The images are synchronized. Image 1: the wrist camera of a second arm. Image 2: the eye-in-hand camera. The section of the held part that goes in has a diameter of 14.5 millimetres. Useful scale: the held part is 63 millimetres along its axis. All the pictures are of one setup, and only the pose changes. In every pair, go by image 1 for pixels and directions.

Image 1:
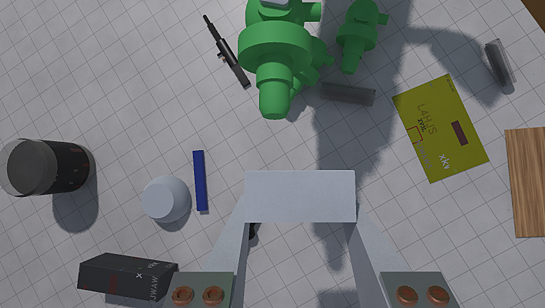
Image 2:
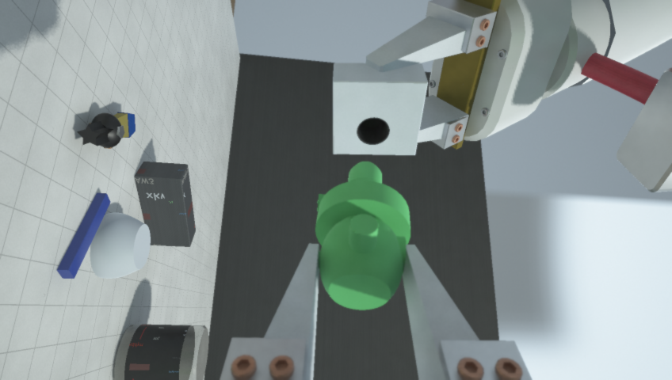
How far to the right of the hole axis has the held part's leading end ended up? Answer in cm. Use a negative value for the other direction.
-0.33

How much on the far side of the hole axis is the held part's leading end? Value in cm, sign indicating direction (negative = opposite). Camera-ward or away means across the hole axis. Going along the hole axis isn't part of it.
0.43

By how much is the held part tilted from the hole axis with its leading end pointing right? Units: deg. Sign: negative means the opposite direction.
0

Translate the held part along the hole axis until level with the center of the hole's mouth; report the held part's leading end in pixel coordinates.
[274, 173]

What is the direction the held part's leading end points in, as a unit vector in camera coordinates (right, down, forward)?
[0.00, 0.99, -0.17]

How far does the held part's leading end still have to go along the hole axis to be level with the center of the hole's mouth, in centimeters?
2.61 cm

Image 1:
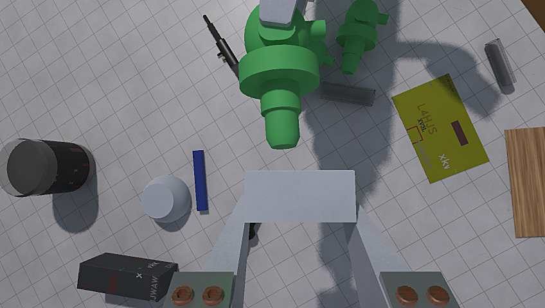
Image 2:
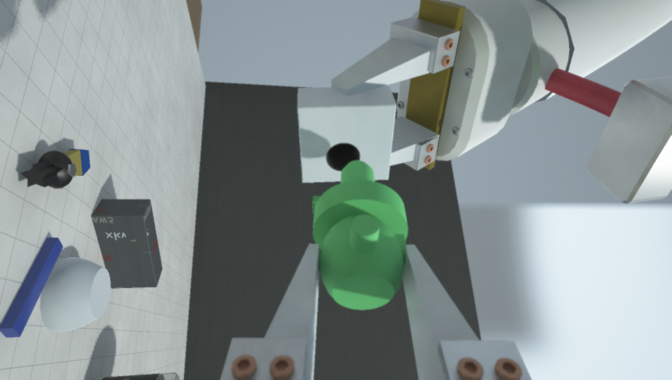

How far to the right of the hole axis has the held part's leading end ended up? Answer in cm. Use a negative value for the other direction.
0.07

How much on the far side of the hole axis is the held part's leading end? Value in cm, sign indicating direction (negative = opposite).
-0.53

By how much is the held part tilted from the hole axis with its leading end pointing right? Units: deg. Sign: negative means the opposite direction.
3

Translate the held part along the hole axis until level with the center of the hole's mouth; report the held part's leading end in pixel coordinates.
[283, 172]

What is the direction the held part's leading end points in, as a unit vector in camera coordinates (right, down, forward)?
[0.06, 0.98, -0.18]

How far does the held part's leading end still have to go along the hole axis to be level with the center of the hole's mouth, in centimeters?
1.08 cm

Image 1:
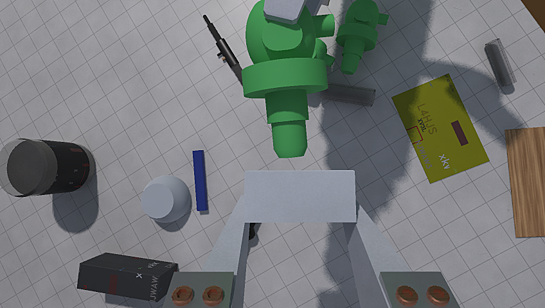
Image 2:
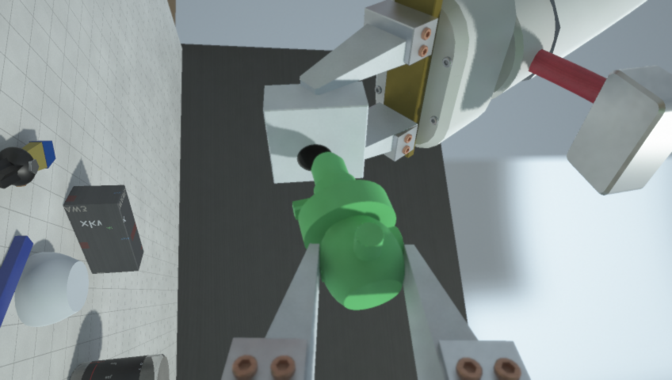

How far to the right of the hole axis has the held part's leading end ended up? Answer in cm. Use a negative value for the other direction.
0.40

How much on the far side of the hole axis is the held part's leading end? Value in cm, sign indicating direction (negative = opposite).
-0.42

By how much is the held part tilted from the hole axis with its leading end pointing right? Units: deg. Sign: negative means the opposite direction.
5

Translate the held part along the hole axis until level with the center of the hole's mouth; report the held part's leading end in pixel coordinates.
[291, 172]

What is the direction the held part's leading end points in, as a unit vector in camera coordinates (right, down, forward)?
[0.09, 0.99, 0.07]

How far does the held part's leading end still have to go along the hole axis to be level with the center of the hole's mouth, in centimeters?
0.68 cm

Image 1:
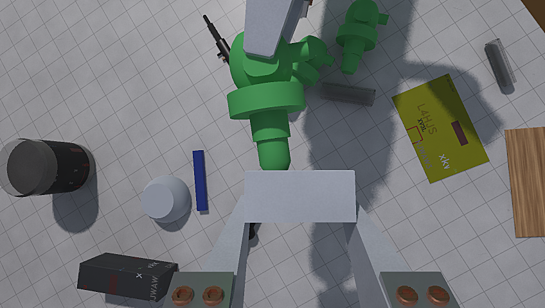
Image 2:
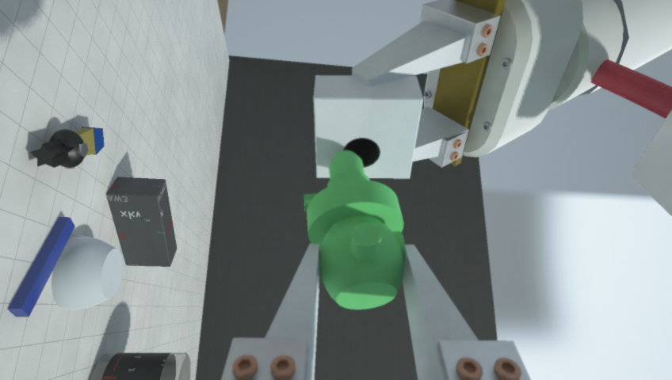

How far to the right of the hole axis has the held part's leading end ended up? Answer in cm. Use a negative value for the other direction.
-0.26

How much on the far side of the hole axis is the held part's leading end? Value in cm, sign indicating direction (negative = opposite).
0.71

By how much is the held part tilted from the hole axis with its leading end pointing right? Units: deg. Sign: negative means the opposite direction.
8

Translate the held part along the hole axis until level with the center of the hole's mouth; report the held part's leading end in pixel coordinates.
[276, 173]

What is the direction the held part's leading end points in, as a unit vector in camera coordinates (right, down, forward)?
[0.14, 0.99, 0.00]

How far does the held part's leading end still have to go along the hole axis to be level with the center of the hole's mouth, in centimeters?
0.11 cm
